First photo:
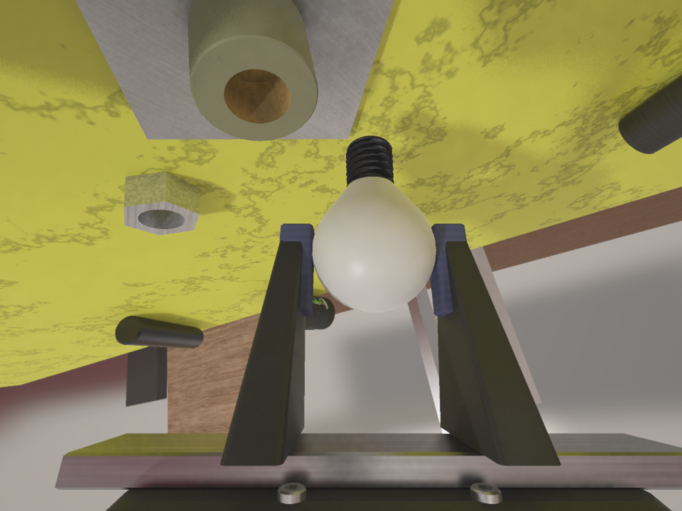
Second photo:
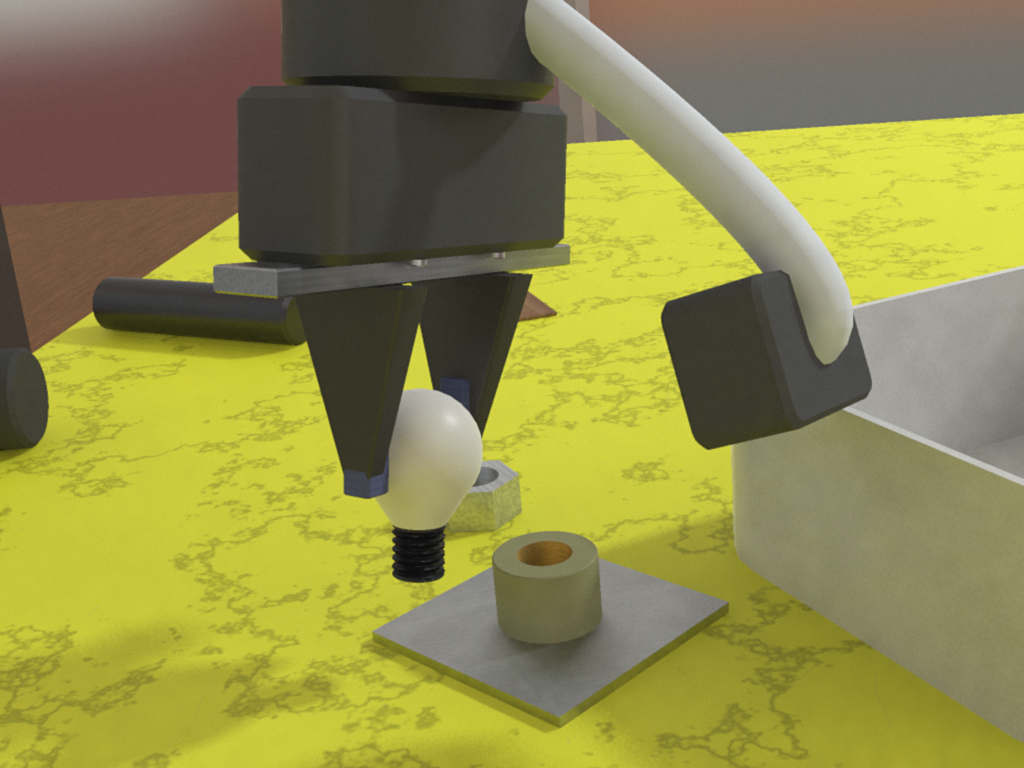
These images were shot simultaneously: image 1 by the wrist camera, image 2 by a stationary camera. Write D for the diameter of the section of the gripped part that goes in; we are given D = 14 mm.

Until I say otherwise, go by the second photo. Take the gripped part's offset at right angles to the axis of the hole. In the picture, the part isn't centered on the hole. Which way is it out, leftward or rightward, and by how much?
Leftward, 33.3 mm
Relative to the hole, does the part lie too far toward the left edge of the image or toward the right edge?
It lies too far toward the left edge.
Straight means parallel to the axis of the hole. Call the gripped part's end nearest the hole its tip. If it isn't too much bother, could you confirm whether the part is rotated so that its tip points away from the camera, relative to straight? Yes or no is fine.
No
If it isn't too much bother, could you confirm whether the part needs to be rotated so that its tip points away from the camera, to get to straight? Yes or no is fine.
Yes
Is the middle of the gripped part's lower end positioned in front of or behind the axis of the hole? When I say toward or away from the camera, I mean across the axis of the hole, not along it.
in front
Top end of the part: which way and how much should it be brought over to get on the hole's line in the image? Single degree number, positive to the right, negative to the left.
-7°
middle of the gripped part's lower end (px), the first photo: (368, 150)
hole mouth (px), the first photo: (258, 98)
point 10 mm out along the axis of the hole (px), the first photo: (262, 133)
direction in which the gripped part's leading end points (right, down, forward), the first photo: [0.00, -0.94, 0.34]
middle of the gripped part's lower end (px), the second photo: (418, 575)
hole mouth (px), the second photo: (544, 553)
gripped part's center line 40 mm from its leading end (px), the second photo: (419, 422)
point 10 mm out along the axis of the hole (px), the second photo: (541, 519)
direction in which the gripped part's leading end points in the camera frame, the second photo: [-0.02, 0.99, 0.17]
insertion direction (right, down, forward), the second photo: [0.08, 0.94, 0.32]
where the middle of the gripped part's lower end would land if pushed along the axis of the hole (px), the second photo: (419, 584)
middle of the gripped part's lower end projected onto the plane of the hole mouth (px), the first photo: (367, 143)
